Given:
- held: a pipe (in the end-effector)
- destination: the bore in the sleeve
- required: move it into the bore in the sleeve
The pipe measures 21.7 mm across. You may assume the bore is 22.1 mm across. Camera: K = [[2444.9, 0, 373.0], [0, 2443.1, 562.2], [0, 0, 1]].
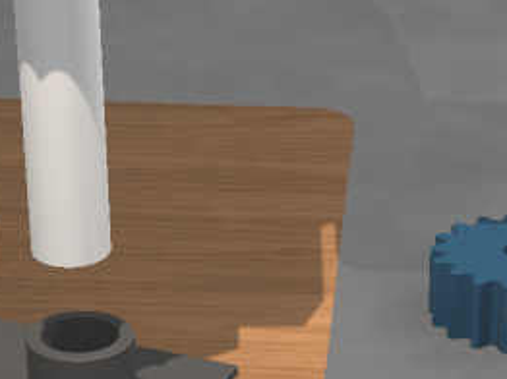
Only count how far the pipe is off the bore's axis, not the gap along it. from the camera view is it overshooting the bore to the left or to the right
to the left
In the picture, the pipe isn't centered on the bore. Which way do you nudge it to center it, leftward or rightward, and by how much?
Rightward, 1.1 mm
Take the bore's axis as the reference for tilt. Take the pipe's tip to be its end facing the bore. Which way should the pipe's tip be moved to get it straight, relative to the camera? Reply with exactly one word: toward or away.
toward
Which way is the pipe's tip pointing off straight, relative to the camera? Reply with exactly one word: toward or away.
away
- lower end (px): (71, 249)
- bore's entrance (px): (80, 334)
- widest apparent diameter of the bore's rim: 79 px
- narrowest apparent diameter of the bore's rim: 36 px
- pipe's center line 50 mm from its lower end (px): (61, 78)
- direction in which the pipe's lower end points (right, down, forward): [-0.02, 0.82, 0.57]
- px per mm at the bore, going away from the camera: 1.6
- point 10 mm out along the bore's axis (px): (78, 302)
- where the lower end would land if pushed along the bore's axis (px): (76, 334)
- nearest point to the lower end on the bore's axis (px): (75, 249)
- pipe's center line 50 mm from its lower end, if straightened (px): (61, 75)
